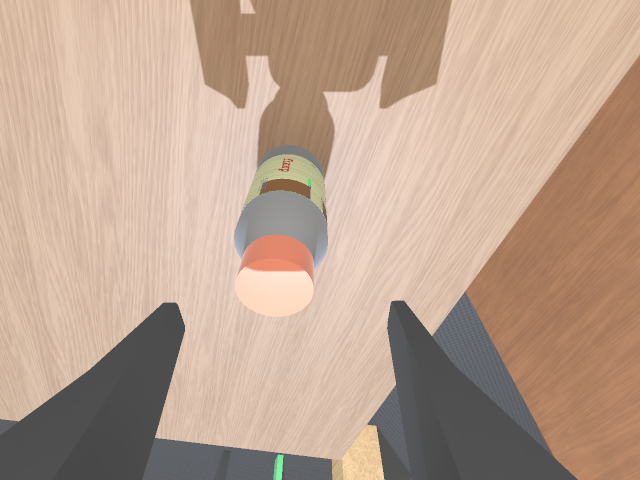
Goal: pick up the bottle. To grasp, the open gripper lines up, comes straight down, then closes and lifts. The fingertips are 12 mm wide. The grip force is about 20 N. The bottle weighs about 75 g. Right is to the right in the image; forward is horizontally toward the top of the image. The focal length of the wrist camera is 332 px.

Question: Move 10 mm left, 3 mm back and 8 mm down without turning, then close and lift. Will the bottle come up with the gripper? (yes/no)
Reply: no

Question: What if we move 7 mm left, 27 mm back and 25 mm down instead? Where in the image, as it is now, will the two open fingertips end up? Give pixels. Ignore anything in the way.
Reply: (199, 315) and (354, 313)

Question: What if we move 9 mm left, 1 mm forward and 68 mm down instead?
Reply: (207, 207) and (344, 207)

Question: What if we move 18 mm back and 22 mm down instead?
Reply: (209, 305) and (374, 303)

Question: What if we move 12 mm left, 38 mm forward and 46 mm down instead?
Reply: (166, 151) and (347, 150)
